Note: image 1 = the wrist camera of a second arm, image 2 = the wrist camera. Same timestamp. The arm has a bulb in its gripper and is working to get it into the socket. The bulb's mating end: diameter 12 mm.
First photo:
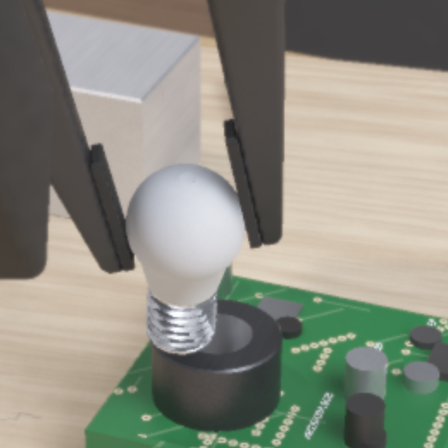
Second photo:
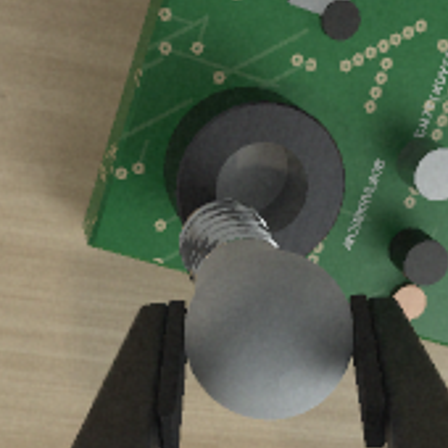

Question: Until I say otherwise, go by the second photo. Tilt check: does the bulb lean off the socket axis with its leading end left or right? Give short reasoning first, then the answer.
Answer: Leading end at x=221, y=238
30 mm back along its center line: x=281, y=360
If it were straight, that would be at x=270, y=313
The difference has a component of 12.8 px right
At about 9.02 px/mm, that's 12.8 / 9.02 = 1.4 mm
Its tail end leans asin(1.4 / 30) = 3° that way, so its leading end points left
Answer: Left
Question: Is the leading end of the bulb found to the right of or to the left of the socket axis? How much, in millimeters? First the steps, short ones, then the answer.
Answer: Leading end at x=221, y=238, socket at x=262, y=189
Gap along the axis ≈ 4.0 mm
Pushed straight in, it lands at x=216, y=230
Its miss has a component of 45.1 px left
Scale that way ≈ 7.31 px/mm
Offset = 45.1 / 7.31 = 6.2 mm
Answer: Left, 6.2 mm
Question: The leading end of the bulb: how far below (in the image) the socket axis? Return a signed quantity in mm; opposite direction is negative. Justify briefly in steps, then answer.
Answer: Leading end at x=221, y=238, socket at x=262, y=189
Gap along the axis ≈ 4.0 mm
Pushed straight in, it lands at x=216, y=230
Its miss has a component of 39.4 px toward the bottom of the picture
Scale that way ≈ 7.3 px/mm
Offset = 39.4 / 7.3 = 5.4 mm
Answer: 5.4
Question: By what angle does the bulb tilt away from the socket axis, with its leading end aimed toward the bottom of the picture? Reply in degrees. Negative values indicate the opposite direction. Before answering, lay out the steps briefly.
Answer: Leading end at x=221, y=238
30 mm back along its center line: x=281, y=360
If it were straight, that would be at x=270, y=313
The difference has a component of 49.4 px toward the bottom of the picture
At about 8.62 px/mm, that's 49.4 / 8.62 = 5.7 mm
Its tail end leans asin(5.7 / 30) = 11° that way, so its leading end points toward the top of the picture
Answer: -11
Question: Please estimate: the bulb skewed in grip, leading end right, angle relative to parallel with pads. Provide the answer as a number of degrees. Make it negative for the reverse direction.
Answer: -14
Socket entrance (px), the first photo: x=216, y=333
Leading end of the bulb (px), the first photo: x=180, y=331
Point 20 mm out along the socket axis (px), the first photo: x=217, y=235
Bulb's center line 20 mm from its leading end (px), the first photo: x=184, y=244
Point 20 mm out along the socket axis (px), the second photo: x=297, y=228
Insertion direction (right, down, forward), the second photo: [-0.16, -0.39, 0.91]
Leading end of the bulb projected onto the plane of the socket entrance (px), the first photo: x=180, y=350
